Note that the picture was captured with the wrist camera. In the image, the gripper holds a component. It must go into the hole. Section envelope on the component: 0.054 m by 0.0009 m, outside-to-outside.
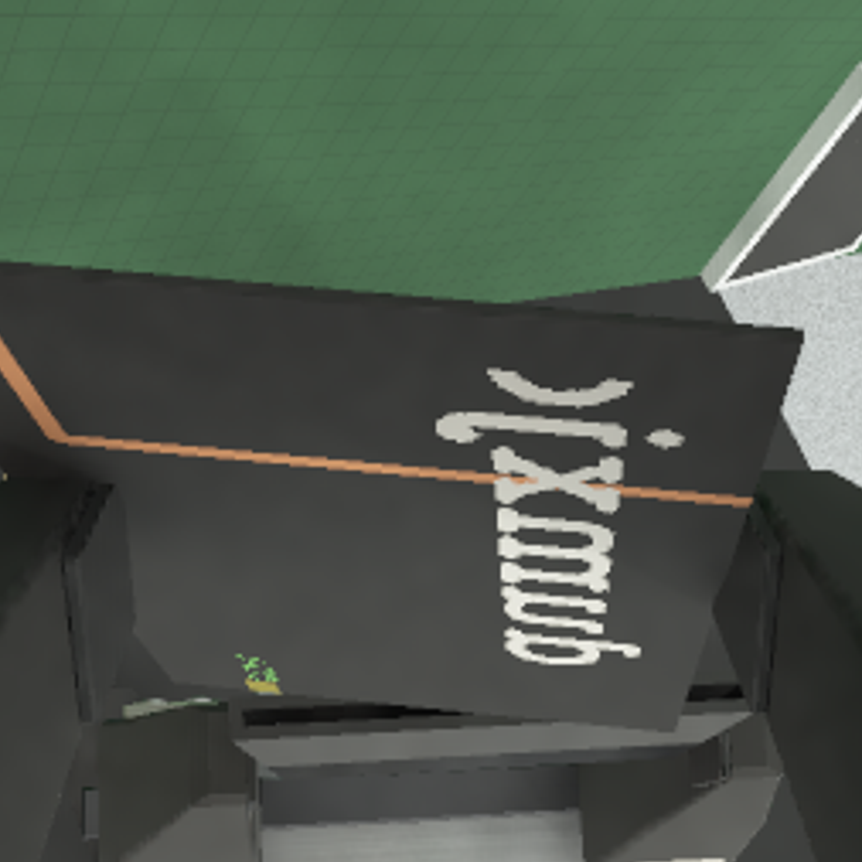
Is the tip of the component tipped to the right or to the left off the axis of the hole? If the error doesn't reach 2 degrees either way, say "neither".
right

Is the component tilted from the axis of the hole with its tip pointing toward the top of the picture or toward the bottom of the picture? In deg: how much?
down, 8 degrees

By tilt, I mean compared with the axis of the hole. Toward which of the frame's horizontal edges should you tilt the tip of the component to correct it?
Toward the top edge

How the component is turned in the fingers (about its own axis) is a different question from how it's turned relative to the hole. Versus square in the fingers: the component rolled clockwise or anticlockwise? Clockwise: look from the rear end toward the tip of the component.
clockwise

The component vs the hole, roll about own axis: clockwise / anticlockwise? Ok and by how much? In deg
clockwise, 10 degrees

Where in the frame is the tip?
[422, 704]

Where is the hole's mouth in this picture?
[495, 704]

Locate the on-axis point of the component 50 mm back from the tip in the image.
[375, 532]

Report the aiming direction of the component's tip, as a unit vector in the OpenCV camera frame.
[0.03, 0.34, 0.94]

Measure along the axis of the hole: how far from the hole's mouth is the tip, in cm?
Unclear from nearly end-on: roughly 0.00 to 0.80 cm. A look from the side would settle it.

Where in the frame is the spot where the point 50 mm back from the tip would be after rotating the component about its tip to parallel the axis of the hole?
[417, 624]

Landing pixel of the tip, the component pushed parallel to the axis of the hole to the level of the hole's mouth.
[422, 707]
